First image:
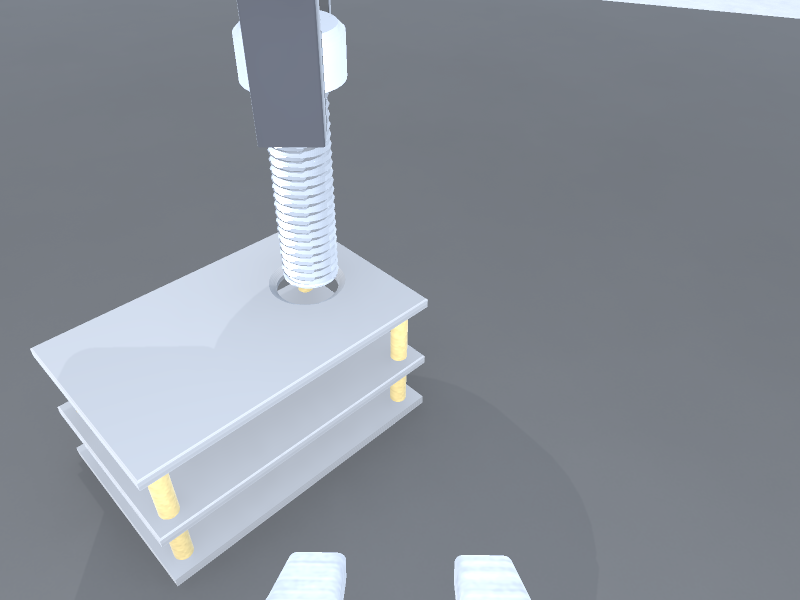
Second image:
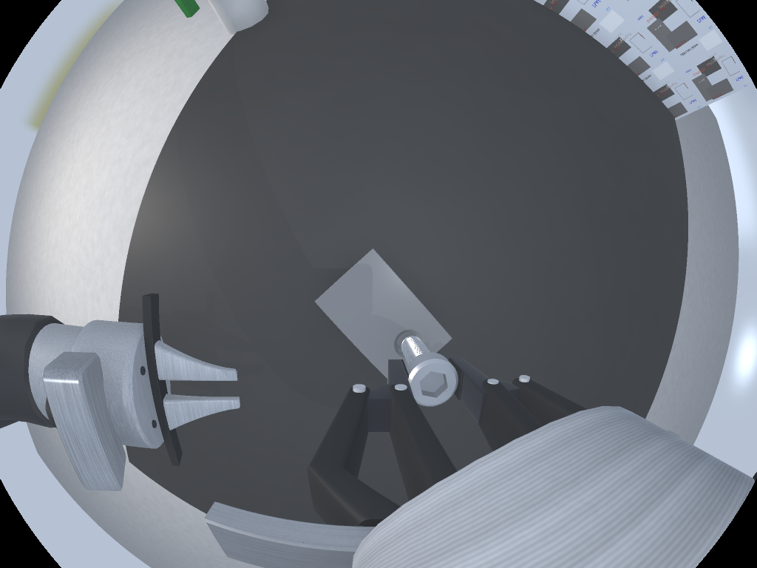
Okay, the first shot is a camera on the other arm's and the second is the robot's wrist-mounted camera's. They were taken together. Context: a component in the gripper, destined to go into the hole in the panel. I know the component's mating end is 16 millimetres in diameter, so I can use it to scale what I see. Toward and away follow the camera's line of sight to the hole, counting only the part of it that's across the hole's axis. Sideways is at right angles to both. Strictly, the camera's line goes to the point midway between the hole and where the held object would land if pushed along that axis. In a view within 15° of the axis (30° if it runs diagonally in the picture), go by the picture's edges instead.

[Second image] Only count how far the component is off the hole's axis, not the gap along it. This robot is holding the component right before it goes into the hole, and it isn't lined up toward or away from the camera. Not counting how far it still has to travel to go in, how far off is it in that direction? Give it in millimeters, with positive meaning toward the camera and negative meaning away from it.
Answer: -2 mm
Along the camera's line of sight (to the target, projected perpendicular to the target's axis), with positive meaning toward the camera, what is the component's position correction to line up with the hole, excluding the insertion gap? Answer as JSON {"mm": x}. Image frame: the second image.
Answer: {"mm": 2}
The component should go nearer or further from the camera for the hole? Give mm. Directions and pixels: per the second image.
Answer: Nearer, 2 mm.
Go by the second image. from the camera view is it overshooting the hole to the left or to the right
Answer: to the right
